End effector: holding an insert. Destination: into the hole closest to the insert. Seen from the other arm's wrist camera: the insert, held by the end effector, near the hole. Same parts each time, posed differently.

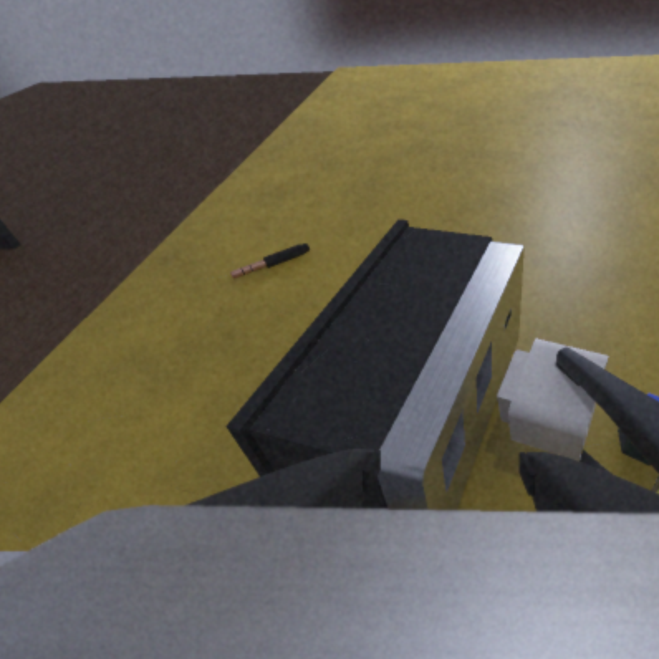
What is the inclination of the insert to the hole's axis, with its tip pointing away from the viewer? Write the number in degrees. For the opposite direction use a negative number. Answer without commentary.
3

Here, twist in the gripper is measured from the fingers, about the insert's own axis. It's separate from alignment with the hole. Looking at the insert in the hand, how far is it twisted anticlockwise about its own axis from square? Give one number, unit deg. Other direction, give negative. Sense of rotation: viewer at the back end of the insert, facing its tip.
15

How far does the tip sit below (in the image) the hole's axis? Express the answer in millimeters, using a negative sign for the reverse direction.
1.9

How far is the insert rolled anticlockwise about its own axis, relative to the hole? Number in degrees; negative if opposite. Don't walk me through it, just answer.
15

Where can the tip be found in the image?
(507, 385)

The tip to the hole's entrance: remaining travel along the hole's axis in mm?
12.6 mm

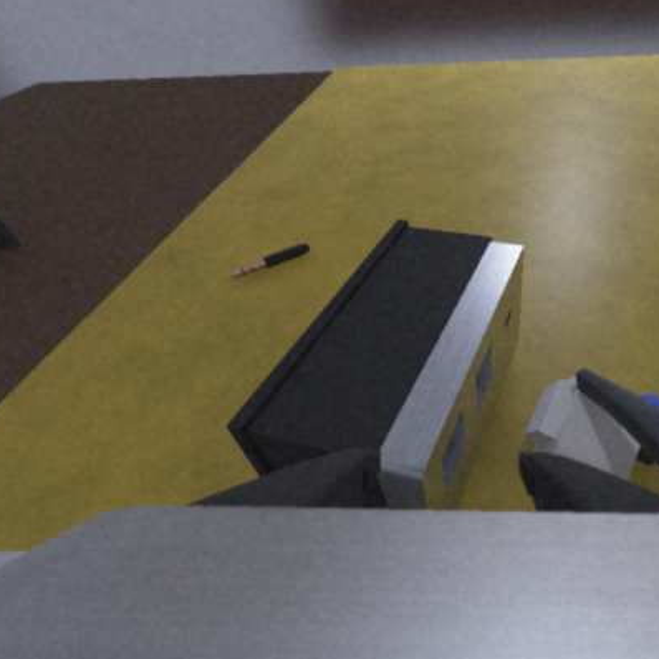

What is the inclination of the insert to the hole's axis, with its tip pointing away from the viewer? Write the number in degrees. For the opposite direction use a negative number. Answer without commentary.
-16

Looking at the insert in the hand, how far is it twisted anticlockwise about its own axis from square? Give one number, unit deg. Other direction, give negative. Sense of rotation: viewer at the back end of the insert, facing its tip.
27

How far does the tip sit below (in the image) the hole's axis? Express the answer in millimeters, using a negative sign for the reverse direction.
8.9

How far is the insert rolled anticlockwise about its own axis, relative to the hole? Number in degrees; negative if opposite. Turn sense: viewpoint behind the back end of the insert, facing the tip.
27

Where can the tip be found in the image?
(541, 407)

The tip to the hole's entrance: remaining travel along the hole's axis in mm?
30.8 mm

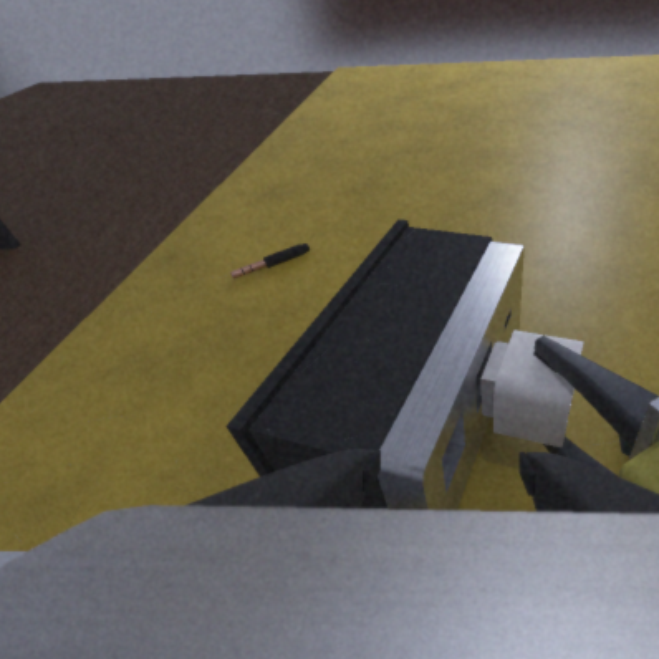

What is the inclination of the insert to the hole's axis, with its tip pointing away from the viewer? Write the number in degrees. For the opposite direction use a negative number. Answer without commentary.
-1

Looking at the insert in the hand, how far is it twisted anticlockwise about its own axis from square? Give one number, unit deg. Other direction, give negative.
3

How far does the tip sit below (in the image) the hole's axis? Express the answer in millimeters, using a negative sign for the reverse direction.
0.1

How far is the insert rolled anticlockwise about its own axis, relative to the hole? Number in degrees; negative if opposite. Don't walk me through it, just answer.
0

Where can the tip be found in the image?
(488, 378)

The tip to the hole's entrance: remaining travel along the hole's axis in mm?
2.0 mm

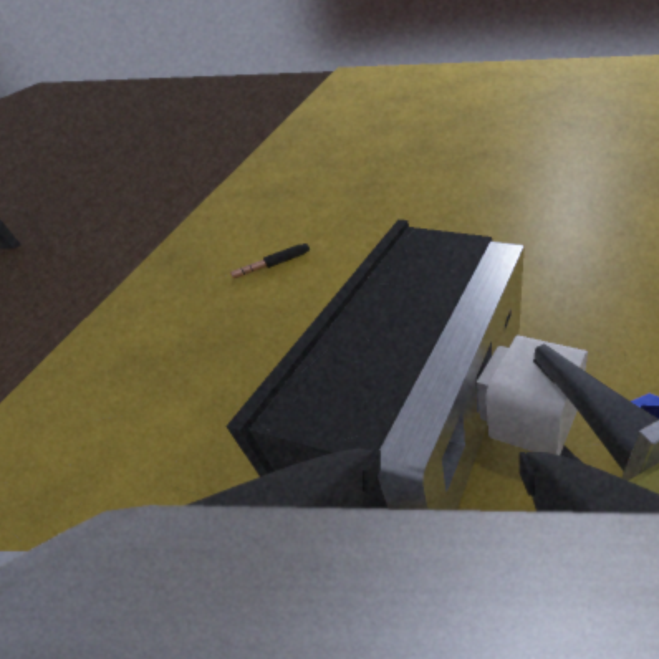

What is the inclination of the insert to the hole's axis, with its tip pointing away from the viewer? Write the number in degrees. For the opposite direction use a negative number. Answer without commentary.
7

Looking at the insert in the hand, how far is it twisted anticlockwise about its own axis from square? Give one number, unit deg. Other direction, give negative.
0

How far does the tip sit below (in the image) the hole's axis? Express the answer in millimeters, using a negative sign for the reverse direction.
2.1

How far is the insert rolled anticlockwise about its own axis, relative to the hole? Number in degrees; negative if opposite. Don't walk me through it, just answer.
0

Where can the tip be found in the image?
(488, 382)

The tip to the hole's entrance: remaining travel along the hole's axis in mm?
3.2 mm

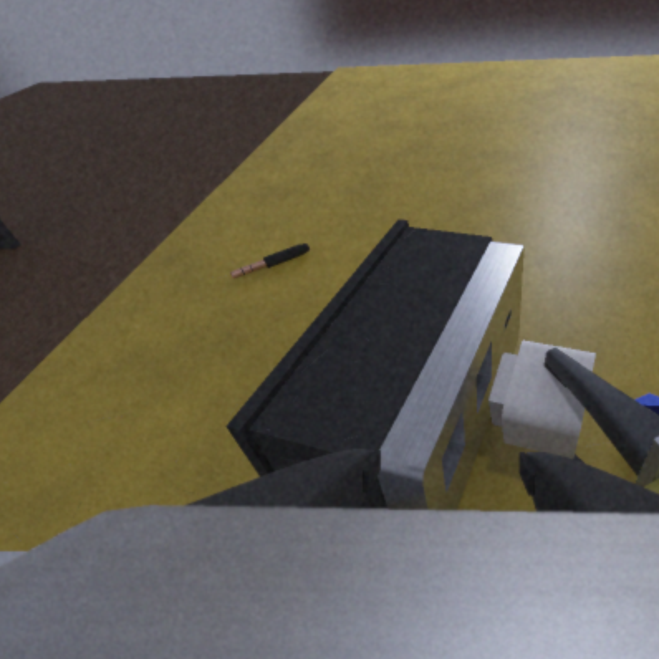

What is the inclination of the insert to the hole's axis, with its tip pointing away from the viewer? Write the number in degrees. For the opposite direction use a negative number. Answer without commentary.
0

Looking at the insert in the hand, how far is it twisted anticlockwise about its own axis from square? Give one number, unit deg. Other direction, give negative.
15

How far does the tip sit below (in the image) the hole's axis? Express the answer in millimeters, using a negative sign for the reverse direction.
4.5

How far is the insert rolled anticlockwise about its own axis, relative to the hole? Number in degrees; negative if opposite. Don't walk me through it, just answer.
15

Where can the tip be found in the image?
(497, 389)

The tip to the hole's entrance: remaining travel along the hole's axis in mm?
8.1 mm

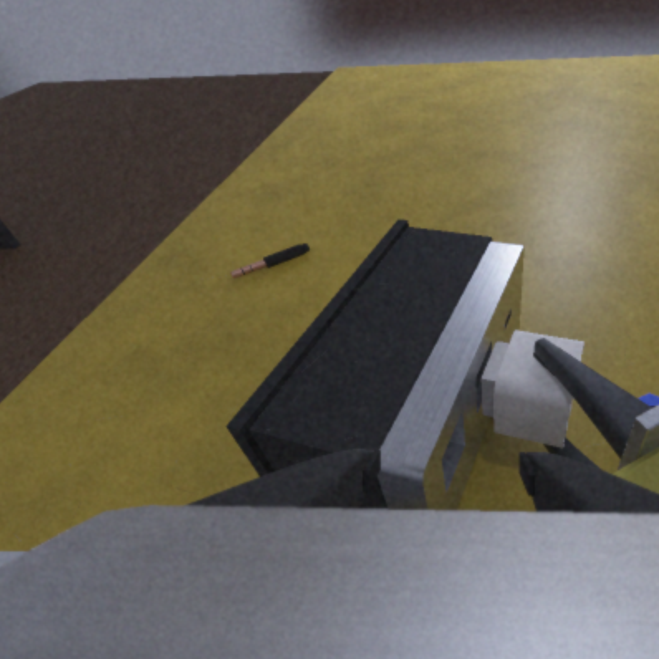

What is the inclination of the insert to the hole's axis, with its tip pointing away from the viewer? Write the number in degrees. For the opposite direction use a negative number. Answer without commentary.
0

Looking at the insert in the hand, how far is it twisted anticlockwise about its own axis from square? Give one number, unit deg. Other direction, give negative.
0

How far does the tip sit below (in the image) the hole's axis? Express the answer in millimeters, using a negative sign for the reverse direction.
0.0

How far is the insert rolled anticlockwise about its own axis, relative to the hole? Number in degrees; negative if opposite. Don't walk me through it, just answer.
0

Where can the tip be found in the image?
(489, 378)

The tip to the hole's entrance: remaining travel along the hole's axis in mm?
2.3 mm

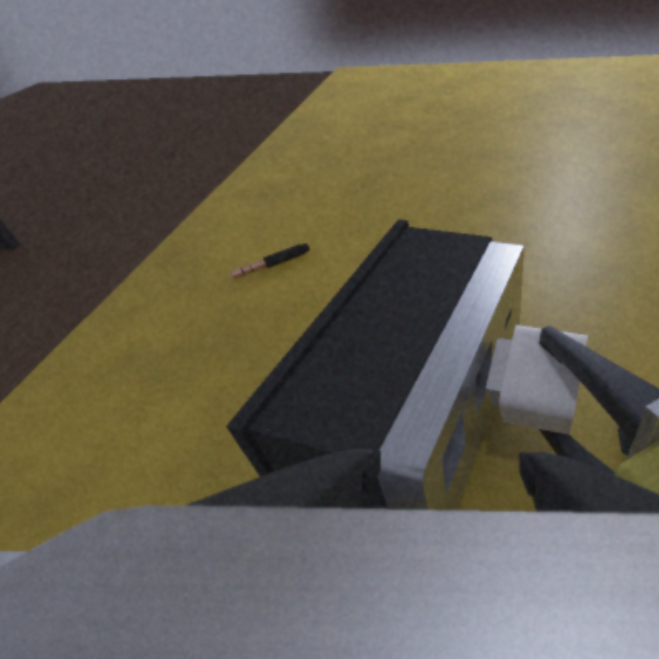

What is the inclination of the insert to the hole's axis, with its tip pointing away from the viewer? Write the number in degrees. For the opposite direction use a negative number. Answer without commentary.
-1

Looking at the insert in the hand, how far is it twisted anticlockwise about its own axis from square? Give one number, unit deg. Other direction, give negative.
25

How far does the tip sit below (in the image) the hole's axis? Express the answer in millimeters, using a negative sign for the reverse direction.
-3.3

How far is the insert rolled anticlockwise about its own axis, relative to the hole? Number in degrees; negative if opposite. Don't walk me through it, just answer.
25

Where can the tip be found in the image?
(494, 372)

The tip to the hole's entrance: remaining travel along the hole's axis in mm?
3.6 mm
